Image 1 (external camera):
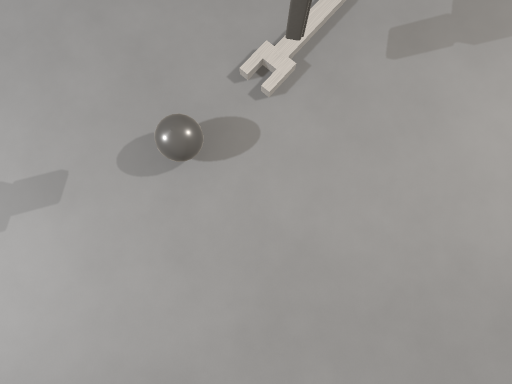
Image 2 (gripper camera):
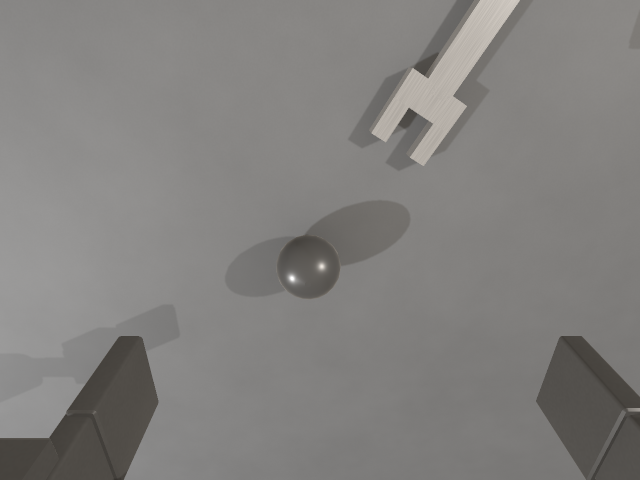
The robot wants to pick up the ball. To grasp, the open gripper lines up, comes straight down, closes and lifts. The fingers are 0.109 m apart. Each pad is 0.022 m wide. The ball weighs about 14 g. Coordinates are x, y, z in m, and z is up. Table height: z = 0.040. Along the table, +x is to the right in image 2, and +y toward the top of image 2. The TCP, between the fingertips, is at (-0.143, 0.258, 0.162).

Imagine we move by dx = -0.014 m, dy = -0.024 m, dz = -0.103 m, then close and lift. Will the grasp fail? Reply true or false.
false

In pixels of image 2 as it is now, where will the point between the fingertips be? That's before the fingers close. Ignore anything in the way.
(308, 262)

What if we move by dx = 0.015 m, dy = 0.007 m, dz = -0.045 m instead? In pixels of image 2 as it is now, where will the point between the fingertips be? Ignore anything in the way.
(381, 265)

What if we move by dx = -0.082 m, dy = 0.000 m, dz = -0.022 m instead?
(94, 321)
